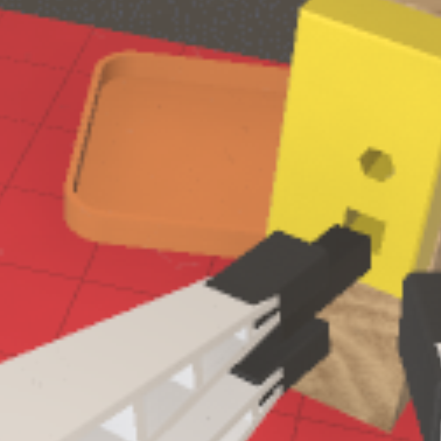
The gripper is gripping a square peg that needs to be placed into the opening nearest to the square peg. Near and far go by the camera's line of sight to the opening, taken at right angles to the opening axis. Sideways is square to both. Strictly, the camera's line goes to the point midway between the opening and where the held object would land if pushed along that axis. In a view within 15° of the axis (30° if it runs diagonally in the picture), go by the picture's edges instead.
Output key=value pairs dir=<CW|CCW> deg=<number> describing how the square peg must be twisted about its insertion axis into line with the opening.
dir=CW deg=11
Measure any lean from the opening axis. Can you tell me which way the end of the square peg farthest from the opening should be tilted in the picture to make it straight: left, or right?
Right
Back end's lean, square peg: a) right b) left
b
